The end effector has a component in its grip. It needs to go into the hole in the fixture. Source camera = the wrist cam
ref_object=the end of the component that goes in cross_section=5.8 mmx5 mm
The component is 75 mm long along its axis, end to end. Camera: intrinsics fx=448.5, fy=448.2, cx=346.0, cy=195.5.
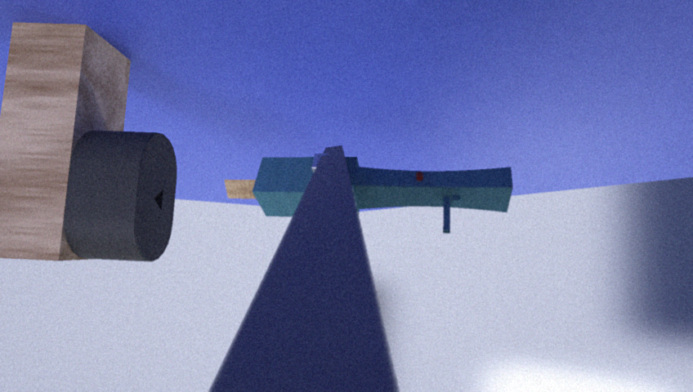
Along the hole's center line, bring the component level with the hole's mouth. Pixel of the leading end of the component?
(153, 183)
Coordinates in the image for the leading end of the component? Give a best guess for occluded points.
(228, 186)
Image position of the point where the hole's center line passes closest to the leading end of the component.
(232, 202)
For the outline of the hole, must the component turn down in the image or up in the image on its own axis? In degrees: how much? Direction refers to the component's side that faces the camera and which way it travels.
down, 28 degrees
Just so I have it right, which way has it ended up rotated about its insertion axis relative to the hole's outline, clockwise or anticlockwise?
Clockwise
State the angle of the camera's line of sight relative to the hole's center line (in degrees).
65 degrees
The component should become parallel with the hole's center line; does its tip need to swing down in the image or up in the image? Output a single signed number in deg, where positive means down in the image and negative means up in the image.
-1
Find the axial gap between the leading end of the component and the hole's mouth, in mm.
21.4 mm
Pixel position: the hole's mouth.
(159, 199)
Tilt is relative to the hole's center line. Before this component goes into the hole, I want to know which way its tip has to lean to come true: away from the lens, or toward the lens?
Toward the lens
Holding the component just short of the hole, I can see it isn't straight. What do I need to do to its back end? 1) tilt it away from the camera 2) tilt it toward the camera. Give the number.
1
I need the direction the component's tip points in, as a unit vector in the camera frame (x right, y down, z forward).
[-0.98, -0.02, 0.21]
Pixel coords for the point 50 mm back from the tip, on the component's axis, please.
(407, 188)
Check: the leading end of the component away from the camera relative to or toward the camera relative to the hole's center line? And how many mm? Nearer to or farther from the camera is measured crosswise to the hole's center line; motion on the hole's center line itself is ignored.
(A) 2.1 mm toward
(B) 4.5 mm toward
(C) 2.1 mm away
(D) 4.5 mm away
B
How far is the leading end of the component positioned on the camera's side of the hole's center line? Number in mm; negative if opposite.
4.5
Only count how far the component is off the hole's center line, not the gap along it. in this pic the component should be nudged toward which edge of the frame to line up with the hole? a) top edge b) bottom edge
b
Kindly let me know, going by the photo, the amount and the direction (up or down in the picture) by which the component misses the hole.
Up, 4.6 mm
